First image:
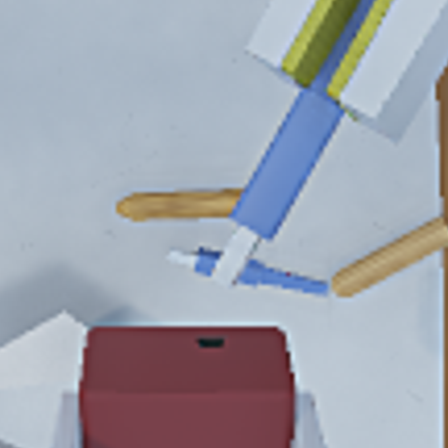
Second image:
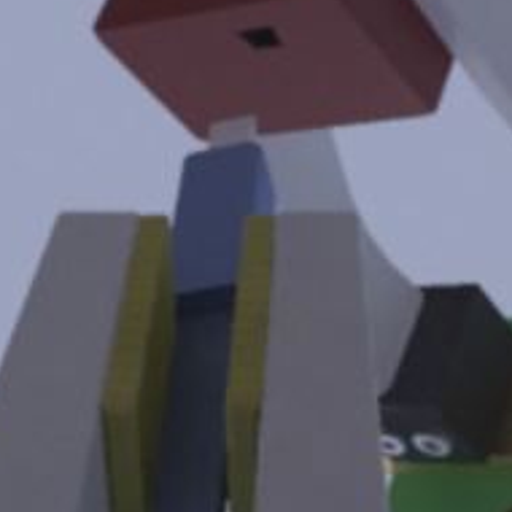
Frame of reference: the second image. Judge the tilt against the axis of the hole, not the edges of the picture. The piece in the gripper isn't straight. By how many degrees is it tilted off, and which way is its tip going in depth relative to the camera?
33°, tip away from the camera
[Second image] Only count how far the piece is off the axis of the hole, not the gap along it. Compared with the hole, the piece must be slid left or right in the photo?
Left
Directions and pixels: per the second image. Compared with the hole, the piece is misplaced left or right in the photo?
Right
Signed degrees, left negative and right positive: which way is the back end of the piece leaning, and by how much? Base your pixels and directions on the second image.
+7°
